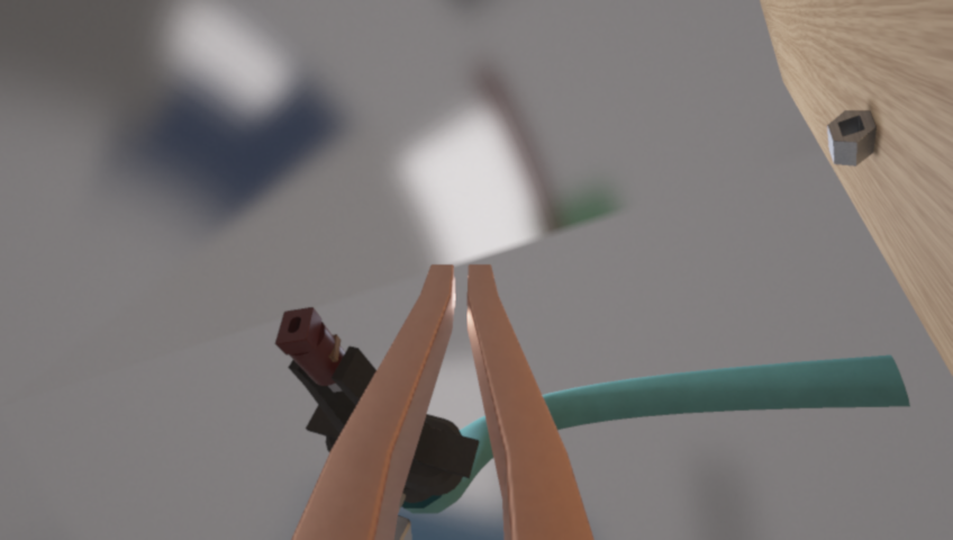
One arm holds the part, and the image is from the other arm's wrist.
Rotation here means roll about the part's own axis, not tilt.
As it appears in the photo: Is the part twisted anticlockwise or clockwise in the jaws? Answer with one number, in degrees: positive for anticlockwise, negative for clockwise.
21.8
